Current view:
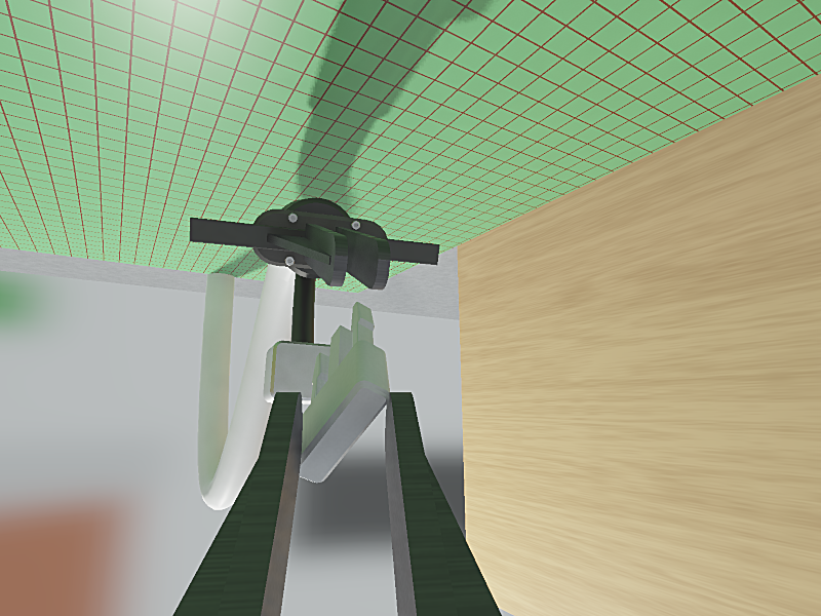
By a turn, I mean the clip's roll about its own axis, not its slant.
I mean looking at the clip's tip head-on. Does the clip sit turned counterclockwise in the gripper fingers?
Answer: yes
